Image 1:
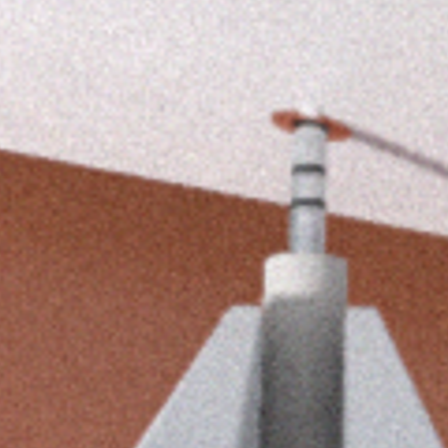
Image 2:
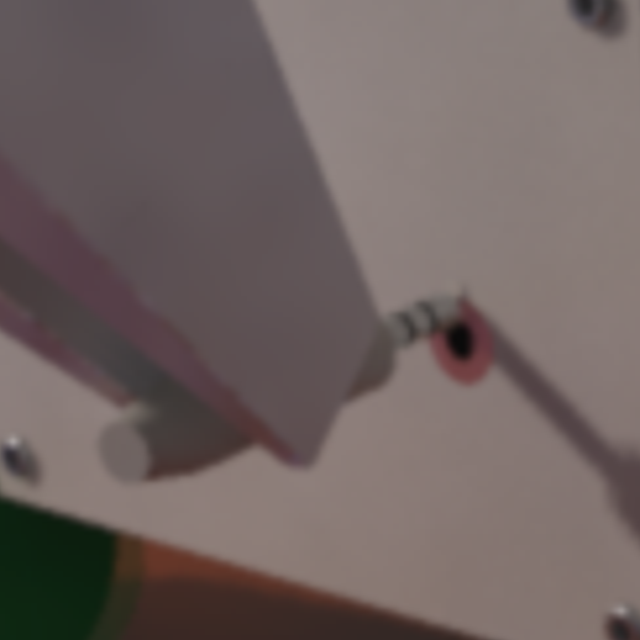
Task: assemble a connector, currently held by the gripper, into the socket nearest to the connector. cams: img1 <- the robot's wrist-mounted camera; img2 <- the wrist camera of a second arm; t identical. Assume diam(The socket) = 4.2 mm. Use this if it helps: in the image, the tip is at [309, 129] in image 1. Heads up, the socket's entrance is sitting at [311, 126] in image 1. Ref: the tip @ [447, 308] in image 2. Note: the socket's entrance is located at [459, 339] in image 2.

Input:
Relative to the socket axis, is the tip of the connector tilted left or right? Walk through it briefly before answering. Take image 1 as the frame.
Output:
Tip at [309, 129]
30 mm back along its center line: [302, 428]
If it were straight, that would be at [244, 422]
The difference has a component of 57.6 px right
At about 10.58 px/mm, that's 57.6 / 10.58 = 5.4 mm
Its rear end leans asin(5.4 / 30) = 10° that way, so its tip points left
Answer: Left
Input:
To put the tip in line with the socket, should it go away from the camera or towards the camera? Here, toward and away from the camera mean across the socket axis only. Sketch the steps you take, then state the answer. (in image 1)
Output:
Image 1: tip at [309, 129], socket at [311, 126]
Image 2: tip at [447, 308], socket at [459, 339]
Let g be the gap along the axis, d the offset away from image 1's camera, and s the offset to the right in image 1
s ≈ -0.1 mm
In image 1 it looks 0.4 mm out along the axis: 0.95 g + 0.32 d = 0.4
In image 2 it looks -3.1 mm across the axis (down is positive): 0.89 d + 0.46 s = -3.1
Solving: g = 1.6 mm, d = -3.4 mm
Answer: Away
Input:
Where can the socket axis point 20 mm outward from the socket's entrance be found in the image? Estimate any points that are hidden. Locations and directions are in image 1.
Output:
[269, 312]
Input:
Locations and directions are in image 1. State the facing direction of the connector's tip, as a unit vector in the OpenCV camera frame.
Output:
[0.01, -0.93, 0.37]
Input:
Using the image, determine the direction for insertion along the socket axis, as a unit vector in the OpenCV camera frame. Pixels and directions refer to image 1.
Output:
[0.19, -0.91, 0.36]
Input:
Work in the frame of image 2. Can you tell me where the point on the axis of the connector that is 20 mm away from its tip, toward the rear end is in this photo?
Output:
[319, 365]
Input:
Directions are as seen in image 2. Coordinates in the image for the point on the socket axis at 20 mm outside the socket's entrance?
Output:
[303, 394]
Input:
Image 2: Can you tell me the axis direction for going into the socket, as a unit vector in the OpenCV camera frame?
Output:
[0.63, -0.29, 0.72]
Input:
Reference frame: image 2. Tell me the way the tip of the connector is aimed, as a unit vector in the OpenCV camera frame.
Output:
[0.48, -0.31, 0.82]
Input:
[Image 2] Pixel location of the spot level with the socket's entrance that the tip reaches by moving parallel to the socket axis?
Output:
[459, 304]
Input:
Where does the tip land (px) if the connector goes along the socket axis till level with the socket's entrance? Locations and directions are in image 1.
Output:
[313, 115]
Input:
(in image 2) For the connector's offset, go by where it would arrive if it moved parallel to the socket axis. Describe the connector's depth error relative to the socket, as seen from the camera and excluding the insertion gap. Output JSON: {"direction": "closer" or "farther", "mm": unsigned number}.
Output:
{"direction": "closer", "mm": 1.5}
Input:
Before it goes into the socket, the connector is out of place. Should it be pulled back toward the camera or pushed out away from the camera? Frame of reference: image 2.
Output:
Pushed out
